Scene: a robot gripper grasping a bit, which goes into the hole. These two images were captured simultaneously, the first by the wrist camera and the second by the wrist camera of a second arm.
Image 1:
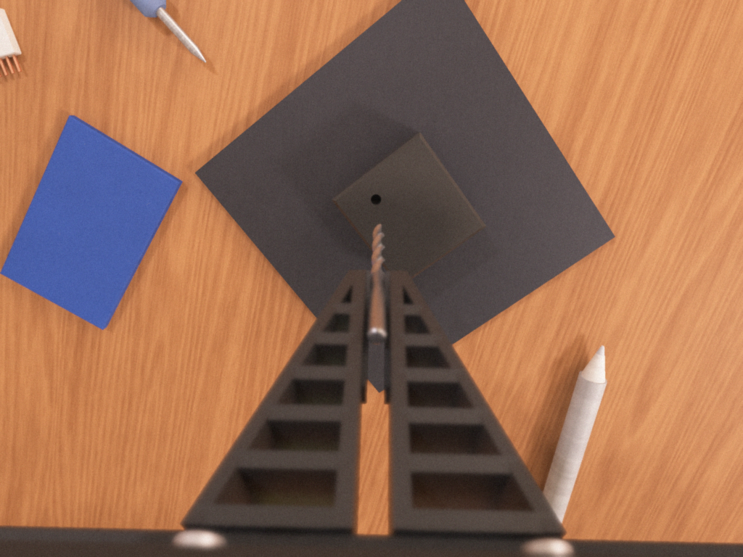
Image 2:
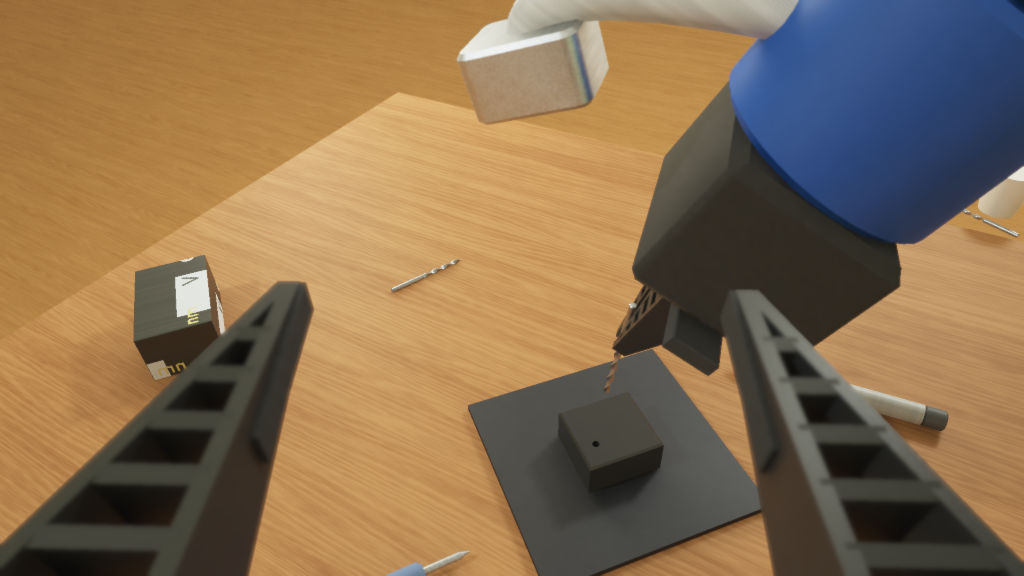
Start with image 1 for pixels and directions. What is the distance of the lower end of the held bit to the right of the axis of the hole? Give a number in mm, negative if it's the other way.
1
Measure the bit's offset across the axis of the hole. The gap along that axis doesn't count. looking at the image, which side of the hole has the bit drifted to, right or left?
right
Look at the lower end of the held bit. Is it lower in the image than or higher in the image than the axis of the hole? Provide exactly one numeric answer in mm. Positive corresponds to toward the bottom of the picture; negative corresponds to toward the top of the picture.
2
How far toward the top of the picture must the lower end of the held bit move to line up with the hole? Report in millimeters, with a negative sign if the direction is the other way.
2
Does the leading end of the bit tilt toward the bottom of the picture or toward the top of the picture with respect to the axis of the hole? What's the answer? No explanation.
up
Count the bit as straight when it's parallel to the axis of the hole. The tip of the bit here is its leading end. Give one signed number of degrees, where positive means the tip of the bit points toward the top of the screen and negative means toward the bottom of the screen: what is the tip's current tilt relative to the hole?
8.7
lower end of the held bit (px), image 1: (378, 229)
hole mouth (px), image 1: (376, 199)
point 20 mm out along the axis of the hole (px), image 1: (374, 209)
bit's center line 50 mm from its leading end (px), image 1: (376, 331)
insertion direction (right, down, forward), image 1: [0.02, -0.28, 0.96]
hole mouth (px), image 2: (595, 444)
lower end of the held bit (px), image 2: (605, 390)
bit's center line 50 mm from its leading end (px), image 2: (632, 308)
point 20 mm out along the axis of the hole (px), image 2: (597, 416)
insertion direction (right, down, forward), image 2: [0.03, 0.76, 0.64]
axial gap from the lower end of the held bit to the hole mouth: 36 mm
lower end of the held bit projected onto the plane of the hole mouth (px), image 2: (601, 442)
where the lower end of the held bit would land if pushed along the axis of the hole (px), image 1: (379, 206)
